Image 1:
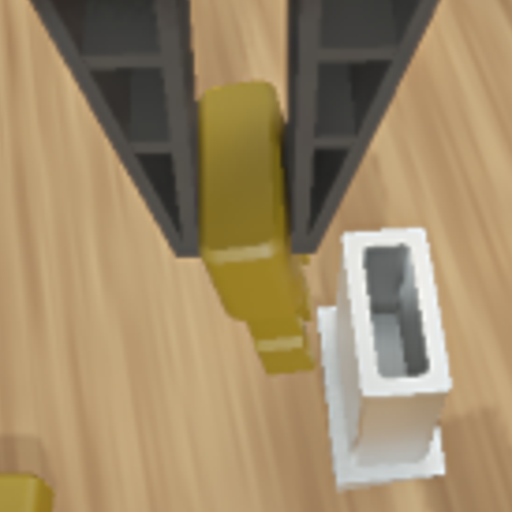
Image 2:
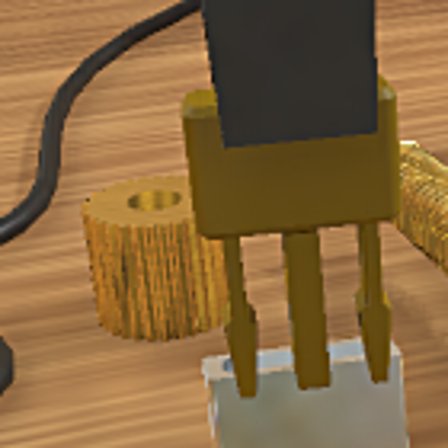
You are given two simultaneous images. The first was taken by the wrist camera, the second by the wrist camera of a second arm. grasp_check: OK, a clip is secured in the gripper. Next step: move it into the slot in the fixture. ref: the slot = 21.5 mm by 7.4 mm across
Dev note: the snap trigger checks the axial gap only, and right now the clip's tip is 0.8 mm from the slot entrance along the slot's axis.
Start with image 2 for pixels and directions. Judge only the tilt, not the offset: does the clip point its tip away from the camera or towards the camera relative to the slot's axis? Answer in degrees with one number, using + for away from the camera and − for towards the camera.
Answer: +10
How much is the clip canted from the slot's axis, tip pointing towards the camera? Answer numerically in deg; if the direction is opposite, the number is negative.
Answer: -10
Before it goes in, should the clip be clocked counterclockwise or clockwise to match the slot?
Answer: counterclockwise
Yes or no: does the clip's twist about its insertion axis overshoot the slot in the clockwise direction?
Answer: Yes
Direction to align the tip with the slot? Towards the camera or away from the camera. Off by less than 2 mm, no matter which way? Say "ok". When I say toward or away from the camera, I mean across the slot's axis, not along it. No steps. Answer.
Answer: Away
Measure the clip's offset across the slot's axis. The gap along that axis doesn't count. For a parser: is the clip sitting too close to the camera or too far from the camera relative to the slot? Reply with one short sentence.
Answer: It is too close to the camera.
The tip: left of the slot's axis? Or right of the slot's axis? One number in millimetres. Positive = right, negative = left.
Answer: +1.2
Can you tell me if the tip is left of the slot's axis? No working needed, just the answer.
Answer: No
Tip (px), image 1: [288, 312]
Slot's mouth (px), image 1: [395, 309]
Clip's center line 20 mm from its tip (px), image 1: [263, 239]
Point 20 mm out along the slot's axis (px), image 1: [409, 234]
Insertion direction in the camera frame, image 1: [0.04, 0.58, 0.82]
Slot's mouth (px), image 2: [300, 356]
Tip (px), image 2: [312, 379]
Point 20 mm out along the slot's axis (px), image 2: [285, 211]
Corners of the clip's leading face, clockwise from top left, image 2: [237, 376], [381, 359], [389, 381], [240, 399]
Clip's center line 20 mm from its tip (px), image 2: [299, 230]
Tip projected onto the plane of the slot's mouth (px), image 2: [312, 384]
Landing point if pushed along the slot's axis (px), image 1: [288, 315]
